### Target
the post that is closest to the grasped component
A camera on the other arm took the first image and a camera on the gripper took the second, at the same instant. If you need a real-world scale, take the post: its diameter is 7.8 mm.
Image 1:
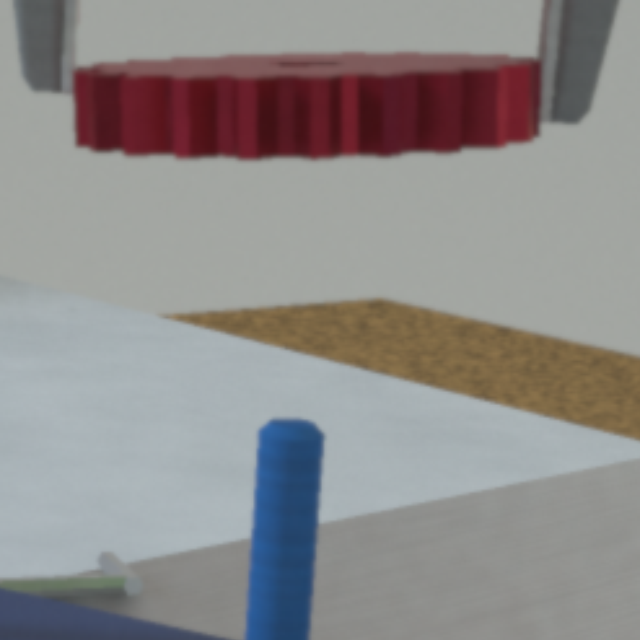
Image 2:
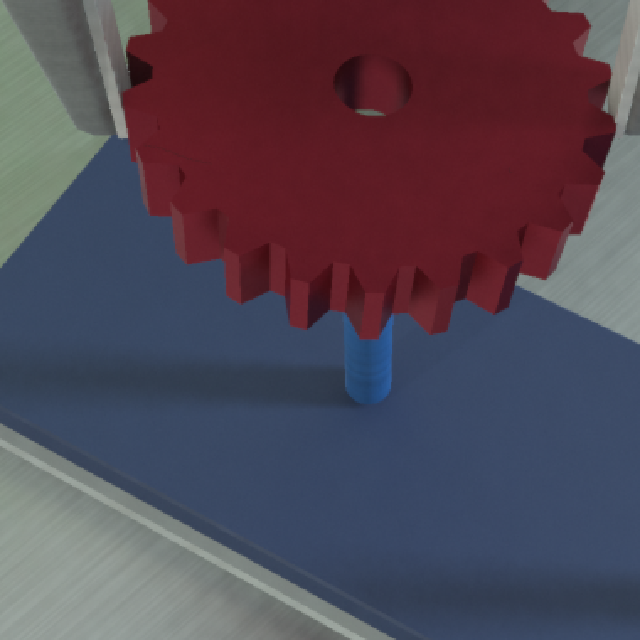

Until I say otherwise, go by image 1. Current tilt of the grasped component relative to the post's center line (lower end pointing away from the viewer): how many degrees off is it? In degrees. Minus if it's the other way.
0
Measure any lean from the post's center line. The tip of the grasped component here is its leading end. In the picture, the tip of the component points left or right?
right
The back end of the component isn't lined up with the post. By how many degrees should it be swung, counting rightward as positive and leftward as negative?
+5°
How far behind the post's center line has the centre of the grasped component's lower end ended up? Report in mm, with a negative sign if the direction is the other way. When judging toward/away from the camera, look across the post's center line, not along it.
10.5
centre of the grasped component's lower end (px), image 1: x=306, y=138
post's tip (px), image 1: x=292, y=422
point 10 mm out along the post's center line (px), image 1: x=298, y=335
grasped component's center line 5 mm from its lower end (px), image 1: x=306, y=93
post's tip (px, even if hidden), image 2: x=367, y=237
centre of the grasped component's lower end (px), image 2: x=367, y=139
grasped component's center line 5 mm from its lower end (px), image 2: x=370, y=106
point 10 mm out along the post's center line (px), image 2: x=367, y=189
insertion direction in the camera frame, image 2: [0.00, 0.37, 0.93]
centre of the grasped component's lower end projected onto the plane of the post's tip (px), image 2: x=367, y=300
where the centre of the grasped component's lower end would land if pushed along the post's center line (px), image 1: x=288, y=404
